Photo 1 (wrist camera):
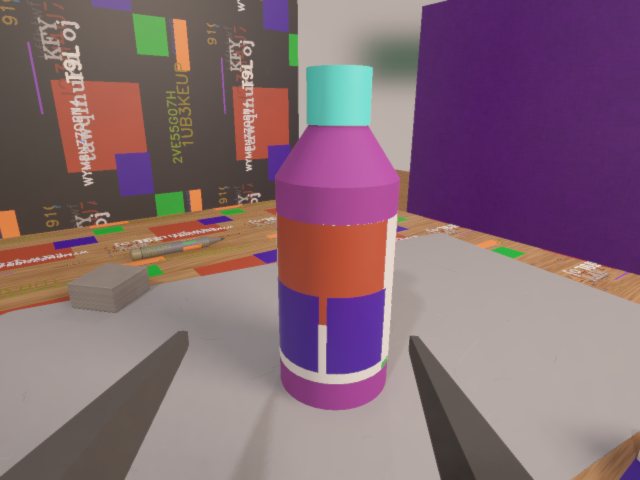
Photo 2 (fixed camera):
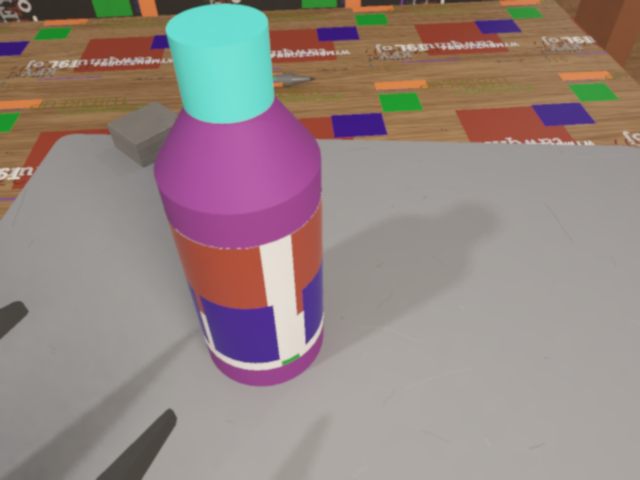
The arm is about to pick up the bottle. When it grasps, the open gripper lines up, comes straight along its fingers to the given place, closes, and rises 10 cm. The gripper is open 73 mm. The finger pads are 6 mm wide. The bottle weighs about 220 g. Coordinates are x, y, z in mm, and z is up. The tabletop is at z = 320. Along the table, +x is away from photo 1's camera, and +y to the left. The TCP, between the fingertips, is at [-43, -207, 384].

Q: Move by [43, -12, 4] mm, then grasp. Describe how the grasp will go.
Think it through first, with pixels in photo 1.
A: Open fingertips: [246, 274] and [416, 277]
Their height above the table: 68 mm
Way in: clear.
The fingers overlap it by 3 mm from their tips.
They meet a corner or a slope.
That's too steep for friction to hold.
Answer: It slips out as the fingers close.
